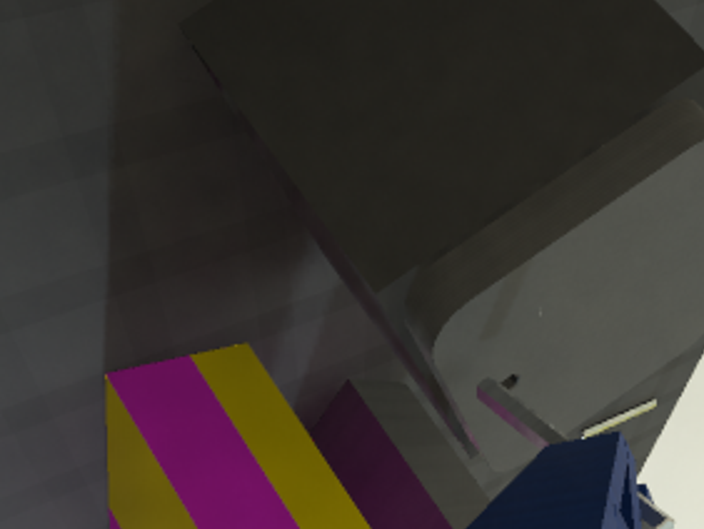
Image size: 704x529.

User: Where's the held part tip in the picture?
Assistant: (485, 388)

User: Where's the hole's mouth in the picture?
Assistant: (508, 384)

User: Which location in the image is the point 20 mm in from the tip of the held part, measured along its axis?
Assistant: (587, 470)

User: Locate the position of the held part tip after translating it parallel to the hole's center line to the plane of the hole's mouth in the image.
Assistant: (471, 370)

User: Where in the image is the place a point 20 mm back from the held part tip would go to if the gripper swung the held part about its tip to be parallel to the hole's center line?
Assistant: (579, 514)

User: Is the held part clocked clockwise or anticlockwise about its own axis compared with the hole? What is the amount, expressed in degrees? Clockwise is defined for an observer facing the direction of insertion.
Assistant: Unclear from this view: somewhere between 14° clockwise and 30° anticlockwise. A closer look or another angle would help.

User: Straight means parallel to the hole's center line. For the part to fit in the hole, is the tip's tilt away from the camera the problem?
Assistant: Yes

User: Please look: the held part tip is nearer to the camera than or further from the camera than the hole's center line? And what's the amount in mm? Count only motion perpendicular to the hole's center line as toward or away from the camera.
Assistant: 9 mm nearer

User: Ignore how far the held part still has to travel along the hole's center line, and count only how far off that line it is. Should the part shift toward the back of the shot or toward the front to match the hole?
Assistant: Toward the back

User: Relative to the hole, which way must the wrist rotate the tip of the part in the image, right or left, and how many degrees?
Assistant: Right, 10 degrees

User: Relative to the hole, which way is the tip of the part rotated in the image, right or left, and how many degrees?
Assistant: Left, 10 degrees

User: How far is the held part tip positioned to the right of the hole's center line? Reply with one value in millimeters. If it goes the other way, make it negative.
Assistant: -3

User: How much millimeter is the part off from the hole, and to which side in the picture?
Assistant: 3 mm to the left

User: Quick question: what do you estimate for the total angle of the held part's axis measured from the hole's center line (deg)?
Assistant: 22
